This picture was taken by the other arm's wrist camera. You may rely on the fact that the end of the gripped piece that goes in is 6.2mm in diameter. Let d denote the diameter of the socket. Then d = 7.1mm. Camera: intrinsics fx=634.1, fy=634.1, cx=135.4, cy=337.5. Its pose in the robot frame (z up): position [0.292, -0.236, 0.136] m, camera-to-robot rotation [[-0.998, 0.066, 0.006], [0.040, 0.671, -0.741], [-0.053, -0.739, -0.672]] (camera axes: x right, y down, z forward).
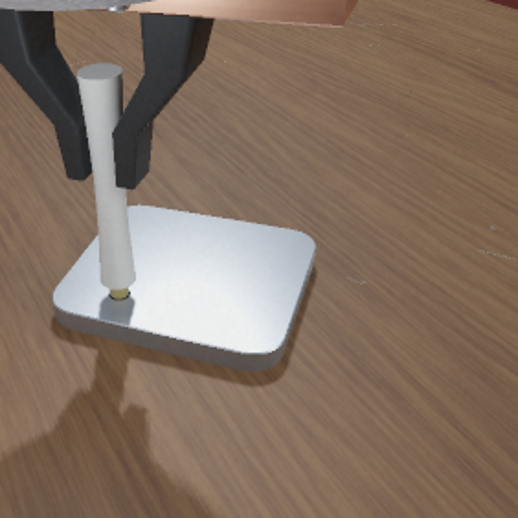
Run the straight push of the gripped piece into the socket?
Yes. It's lined up and straight, so slide it straight in.
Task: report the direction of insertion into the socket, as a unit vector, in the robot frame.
[0.00, 0.00, -1.00]
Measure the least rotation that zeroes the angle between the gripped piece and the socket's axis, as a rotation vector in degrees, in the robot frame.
[0, 0, 0]
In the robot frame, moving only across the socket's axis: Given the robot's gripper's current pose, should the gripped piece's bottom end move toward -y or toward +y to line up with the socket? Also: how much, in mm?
0.0 mm
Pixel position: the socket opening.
(119, 293)
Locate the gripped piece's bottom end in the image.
(119, 293)
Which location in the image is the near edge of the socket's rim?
(120, 300)
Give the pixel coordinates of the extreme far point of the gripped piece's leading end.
(119, 287)
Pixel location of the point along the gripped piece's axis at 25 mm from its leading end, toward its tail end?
(113, 227)
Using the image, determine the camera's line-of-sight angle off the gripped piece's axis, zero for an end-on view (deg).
52
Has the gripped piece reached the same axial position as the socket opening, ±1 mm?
yes
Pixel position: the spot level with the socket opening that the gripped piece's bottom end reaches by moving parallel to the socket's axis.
(119, 293)
